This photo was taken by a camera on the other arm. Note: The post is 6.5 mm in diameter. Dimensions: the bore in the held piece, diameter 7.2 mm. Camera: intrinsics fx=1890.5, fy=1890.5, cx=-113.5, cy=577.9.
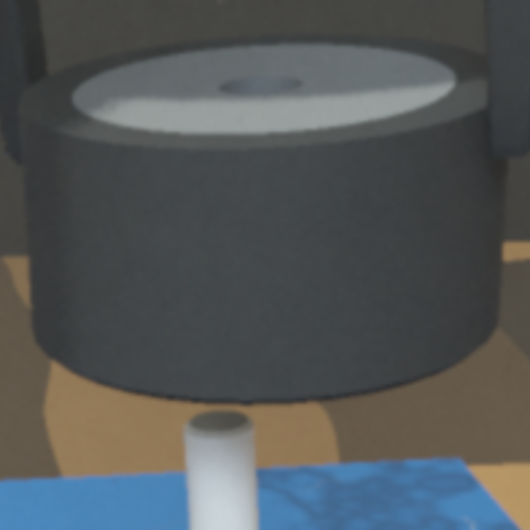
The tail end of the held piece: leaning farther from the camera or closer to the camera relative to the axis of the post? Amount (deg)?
closer, 1°
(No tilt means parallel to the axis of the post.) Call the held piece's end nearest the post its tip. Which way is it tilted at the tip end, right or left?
left
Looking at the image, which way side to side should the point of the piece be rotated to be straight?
Right
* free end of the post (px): (218, 420)
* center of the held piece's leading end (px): (260, 322)
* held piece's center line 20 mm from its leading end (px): (260, 106)
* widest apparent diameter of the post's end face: 60 px
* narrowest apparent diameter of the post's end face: 22 px
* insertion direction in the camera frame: [0.12, 0.90, 0.43]
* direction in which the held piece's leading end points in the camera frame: [0.09, 0.89, 0.45]
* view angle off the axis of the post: 69°
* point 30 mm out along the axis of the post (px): (201, 101)
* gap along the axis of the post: 8.9 mm
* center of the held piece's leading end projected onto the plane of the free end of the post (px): (263, 411)
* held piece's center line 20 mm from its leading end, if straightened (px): (251, 106)
